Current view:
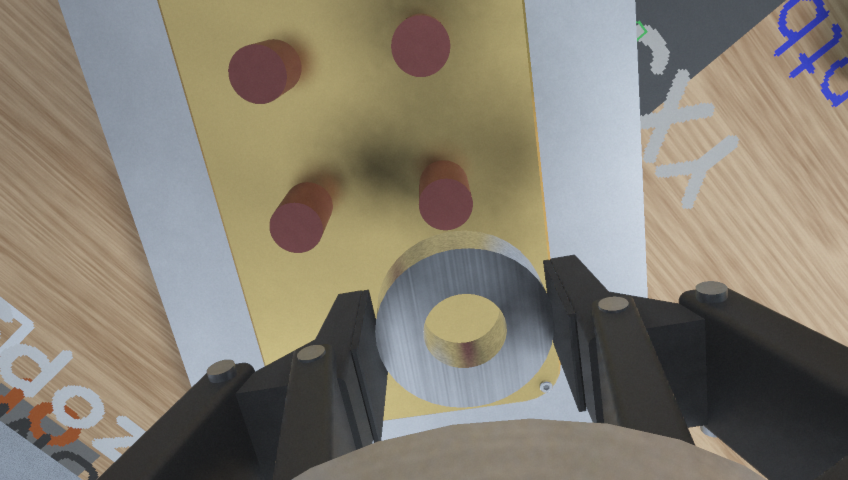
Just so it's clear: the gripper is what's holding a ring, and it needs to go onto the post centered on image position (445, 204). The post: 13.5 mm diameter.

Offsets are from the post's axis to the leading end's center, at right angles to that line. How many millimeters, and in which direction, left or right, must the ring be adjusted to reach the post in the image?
1 mm, left
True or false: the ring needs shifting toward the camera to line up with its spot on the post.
True
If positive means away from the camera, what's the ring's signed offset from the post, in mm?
+14 mm
